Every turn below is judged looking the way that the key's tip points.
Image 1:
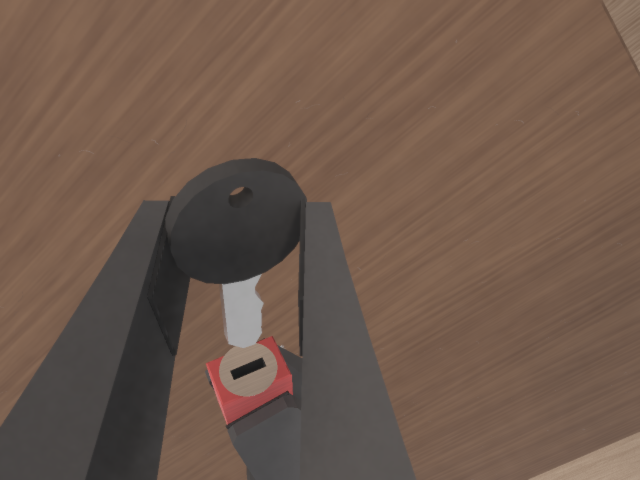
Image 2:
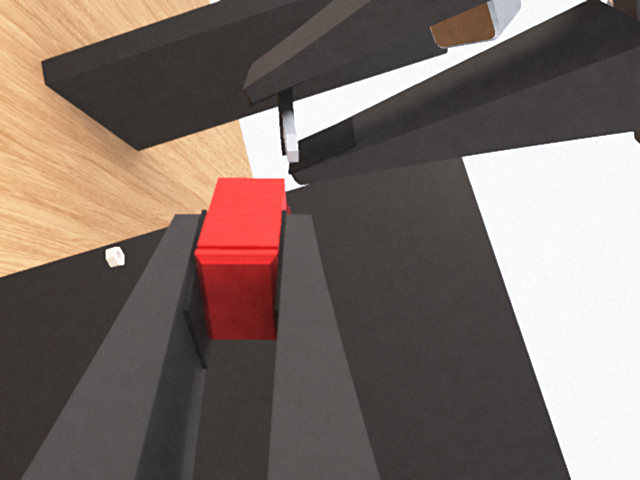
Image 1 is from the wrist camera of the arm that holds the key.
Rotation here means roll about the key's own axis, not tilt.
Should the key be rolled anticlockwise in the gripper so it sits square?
no

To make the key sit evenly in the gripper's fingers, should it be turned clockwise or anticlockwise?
clockwise
